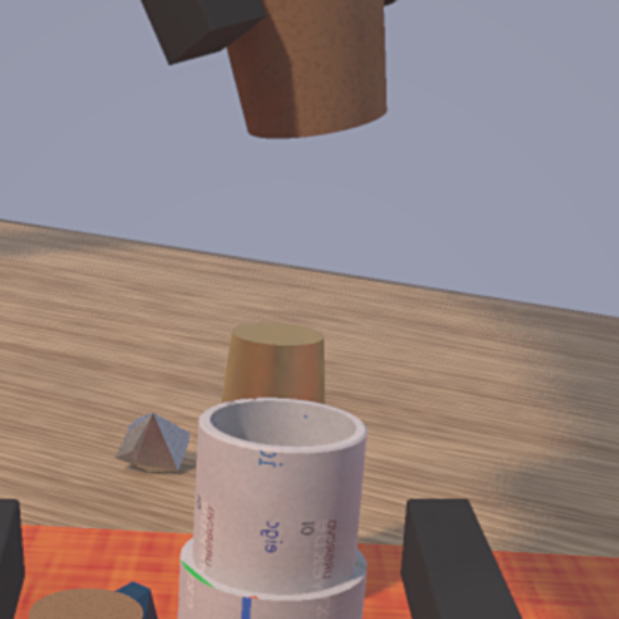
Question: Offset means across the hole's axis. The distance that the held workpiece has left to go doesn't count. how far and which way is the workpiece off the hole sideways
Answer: 2 mm right

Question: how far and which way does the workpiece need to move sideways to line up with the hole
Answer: 2 mm left

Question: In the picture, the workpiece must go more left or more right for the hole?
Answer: More left

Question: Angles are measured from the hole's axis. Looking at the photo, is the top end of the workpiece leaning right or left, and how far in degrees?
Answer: Left, 12°

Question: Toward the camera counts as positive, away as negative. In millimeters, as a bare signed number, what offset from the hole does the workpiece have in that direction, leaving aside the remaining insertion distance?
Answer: -4

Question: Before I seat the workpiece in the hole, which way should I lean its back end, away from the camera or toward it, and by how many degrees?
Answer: Away from the camera, by 8 degrees.

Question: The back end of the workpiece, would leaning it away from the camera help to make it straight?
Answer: Yes

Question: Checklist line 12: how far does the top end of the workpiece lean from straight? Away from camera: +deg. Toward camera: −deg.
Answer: -8°
